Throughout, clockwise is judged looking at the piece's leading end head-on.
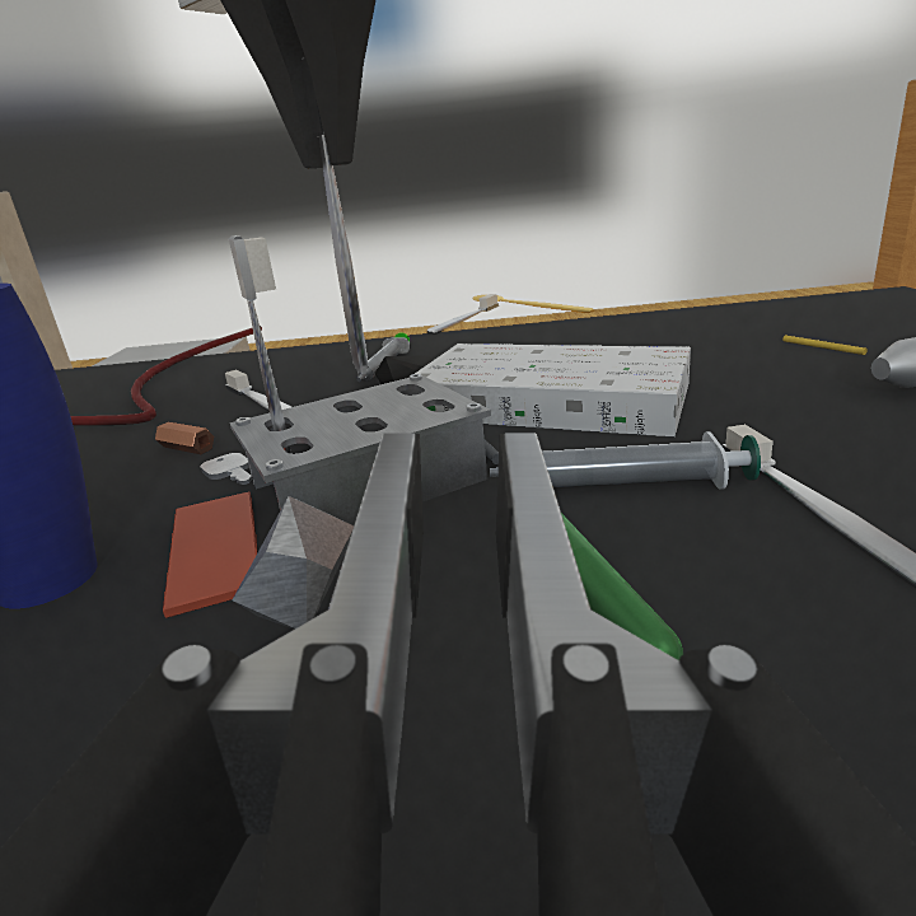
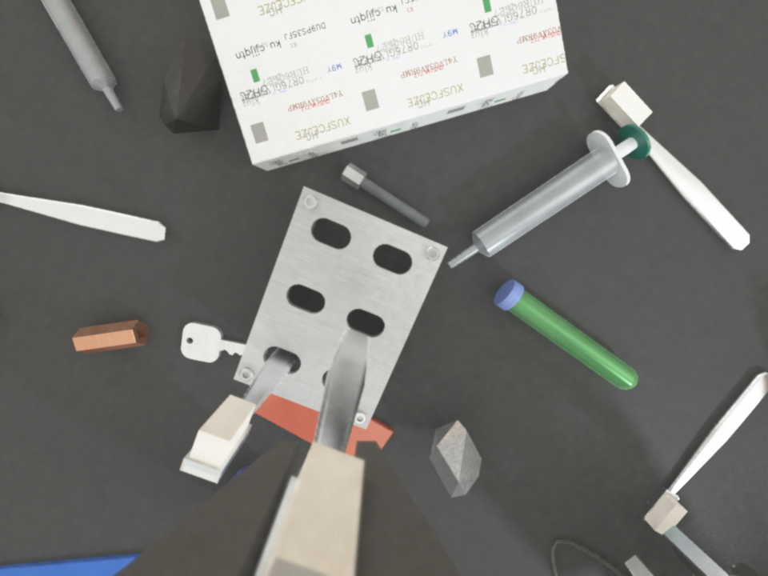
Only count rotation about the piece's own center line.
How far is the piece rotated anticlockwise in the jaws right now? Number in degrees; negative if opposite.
+23
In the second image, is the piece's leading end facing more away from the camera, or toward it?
Away
